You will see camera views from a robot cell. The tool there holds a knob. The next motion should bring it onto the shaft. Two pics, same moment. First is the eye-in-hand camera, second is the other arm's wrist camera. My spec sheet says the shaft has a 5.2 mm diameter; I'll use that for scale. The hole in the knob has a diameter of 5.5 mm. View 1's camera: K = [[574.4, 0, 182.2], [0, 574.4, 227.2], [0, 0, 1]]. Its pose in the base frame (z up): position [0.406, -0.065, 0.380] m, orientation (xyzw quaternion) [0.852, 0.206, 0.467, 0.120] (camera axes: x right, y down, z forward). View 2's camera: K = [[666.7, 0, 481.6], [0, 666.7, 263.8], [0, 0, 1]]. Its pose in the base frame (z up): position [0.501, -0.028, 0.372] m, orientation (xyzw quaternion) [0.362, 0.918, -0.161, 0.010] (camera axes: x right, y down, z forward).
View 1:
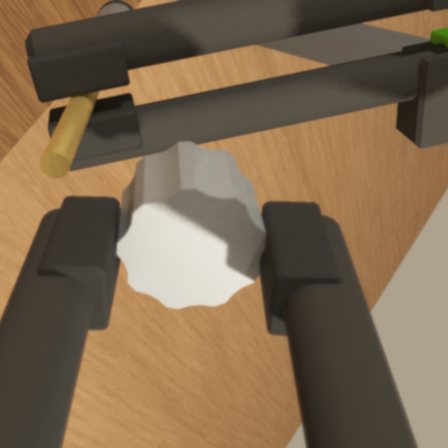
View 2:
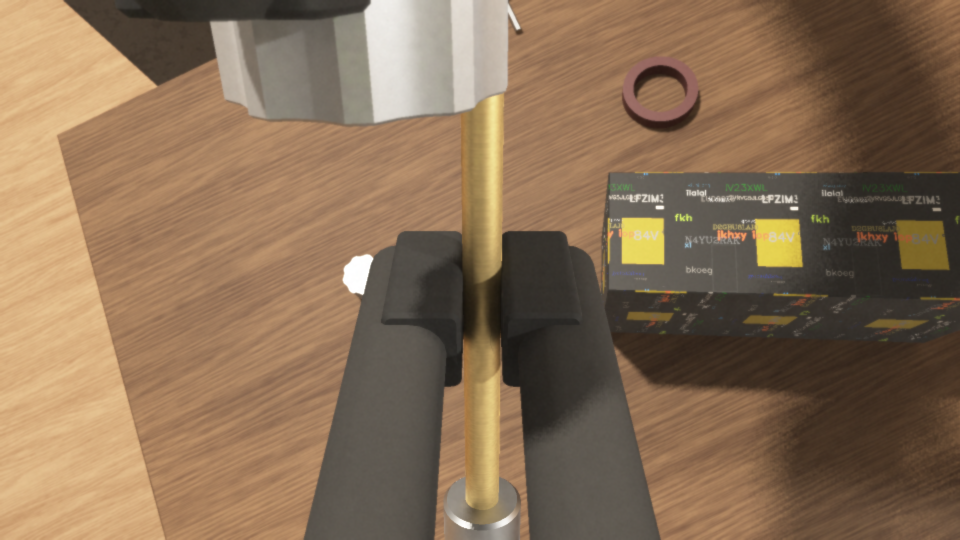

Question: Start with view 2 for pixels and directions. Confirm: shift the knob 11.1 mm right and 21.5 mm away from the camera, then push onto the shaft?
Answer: Not yet. Tilt the knob's tail end 4 deg away from the camera, pivoting on its leading end. Then make that move, and push it straight on.
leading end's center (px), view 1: [188, 200]
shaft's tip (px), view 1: [54, 165]
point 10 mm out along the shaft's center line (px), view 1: [41, 195]
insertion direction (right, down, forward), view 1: [0.03, -0.57, 0.82]
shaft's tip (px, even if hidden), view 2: [482, 66]
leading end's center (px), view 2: [370, 89]
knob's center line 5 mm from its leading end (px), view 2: [364, 28]
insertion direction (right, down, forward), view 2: [0.00, 0.92, 0.40]
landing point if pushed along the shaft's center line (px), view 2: [370, 100]
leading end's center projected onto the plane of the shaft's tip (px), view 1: [188, 197]
